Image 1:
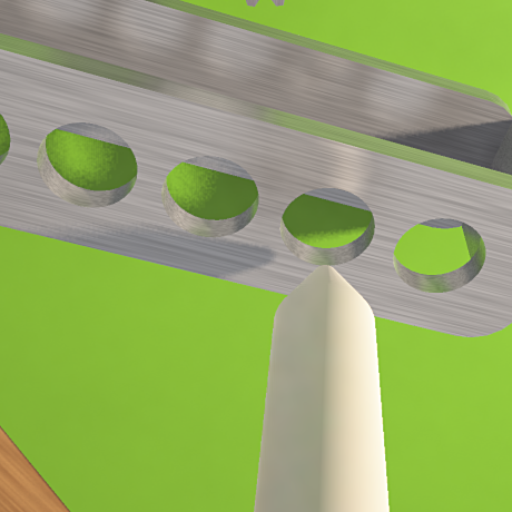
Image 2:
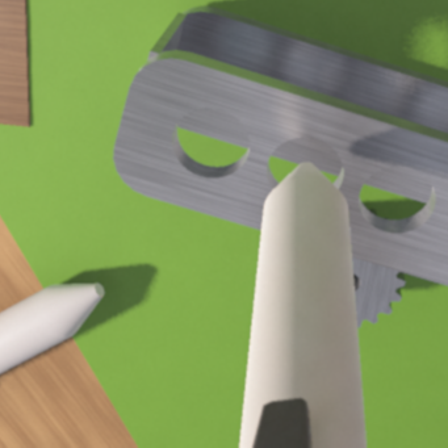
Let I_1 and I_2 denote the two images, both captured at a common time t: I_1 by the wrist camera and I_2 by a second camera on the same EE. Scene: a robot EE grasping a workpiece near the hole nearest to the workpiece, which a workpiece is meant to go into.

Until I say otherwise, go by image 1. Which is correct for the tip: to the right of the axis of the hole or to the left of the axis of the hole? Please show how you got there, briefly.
Tip at [324, 274], hole at [327, 227]
Gap along the axis ≈ 10.4 mm
Pushed straight in, it lands at [324, 248]
Its miss has a component of 3.8 px to the left
Scale that way ≈ 3.99 px/mm
Offset = 3.8 / 3.99 = 1.0 mm
So: left
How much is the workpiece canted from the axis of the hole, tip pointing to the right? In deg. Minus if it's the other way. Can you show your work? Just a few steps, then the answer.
Tip at [324, 274]
50 mm back along its center line: [322, 423]
If it were straight, that would be at [329, 439]
The difference has a component of 5.7 px to the left
At about 5.29 px/mm, that's 5.7 / 5.29 = 1.1 mm
Its tail end leans asin(1.1 / 50) = 1° that way, so its tip points to the right
So: 1
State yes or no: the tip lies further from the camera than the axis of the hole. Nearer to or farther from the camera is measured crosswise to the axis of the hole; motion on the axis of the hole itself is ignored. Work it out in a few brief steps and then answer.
Image 1: tip at [324, 274], hole at [327, 227]
Image 2: tip at [306, 170], hole at [304, 172]
Let g be the gap along the axis, d the offset away from image 1's camera, and s the offset to the right in image 1
s ≈ -1.0 mm
In image 1 it looks 11.2 mm out along the axis: 0.58 g + 0.82 d = 11.2
In image 2 it looks -0.6 mm out along the axis: 0.48 g - 0.87 d + 0.07 s = -0.6
Solving: g = 10.4 mm, d = 6.3 mm
So: yes
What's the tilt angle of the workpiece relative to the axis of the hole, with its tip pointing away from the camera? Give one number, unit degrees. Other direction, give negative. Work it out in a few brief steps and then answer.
Tip at [324, 274]
50 mm back along its center line: [322, 423]
If it were straight, that would be at [329, 439]
The difference has a component of 16.2 px nearer to the camera
At about 3.72 px/mm, that's 16.2 / 3.72 = 4.4 mm
Its tail end leans asin(4.4 / 50) = 5° that way, so its tip points further from the camera
So: 5
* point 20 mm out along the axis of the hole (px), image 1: [329, 278]
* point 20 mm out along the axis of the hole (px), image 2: [302, 207]
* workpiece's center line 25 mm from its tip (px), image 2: [305, 224]
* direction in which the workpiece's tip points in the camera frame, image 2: [0.01, -0.41, 0.91]
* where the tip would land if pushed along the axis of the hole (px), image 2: [307, 153]
